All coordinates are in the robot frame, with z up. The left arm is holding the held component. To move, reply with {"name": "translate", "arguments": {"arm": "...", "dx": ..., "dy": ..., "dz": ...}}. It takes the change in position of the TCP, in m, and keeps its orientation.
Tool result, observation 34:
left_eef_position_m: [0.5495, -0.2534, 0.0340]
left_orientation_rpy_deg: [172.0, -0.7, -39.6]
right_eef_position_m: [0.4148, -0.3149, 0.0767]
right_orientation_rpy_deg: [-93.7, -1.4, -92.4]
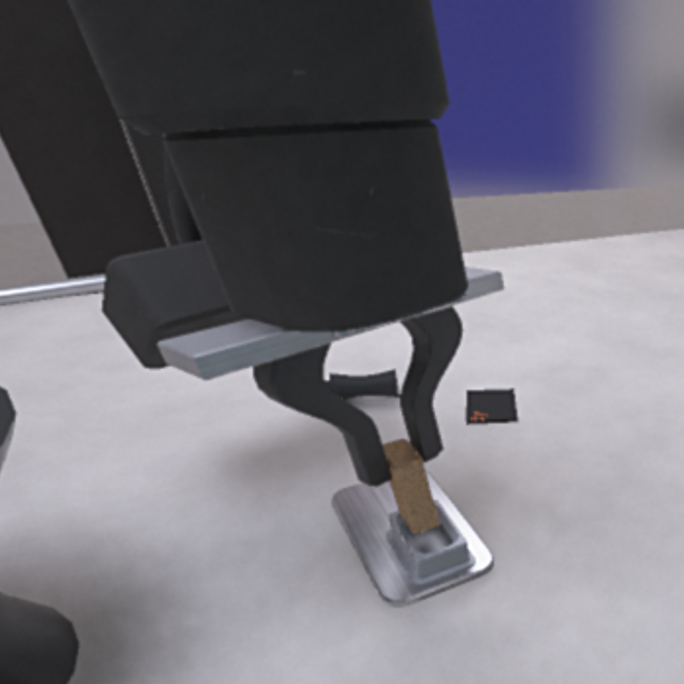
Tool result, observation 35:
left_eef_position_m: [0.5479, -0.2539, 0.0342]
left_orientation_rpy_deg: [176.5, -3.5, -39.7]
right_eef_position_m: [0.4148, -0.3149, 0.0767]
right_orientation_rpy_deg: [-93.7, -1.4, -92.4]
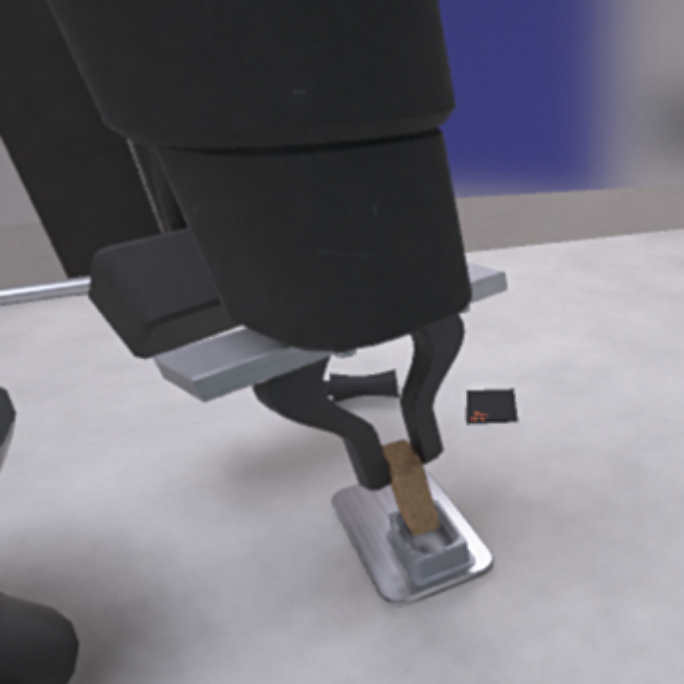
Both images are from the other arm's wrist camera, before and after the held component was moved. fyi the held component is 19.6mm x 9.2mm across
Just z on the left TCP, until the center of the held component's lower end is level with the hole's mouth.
{"name": "translate", "arguments": {"arm": "left", "dx": 0.0000, "dy": 0.0000, "dz": -0.0029}}
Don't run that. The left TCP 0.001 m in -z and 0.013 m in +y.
{"name": "translate", "arguments": {"arm": "left", "dx": 0.0000, "dy": 0.0130, "dz": -0.0010}}
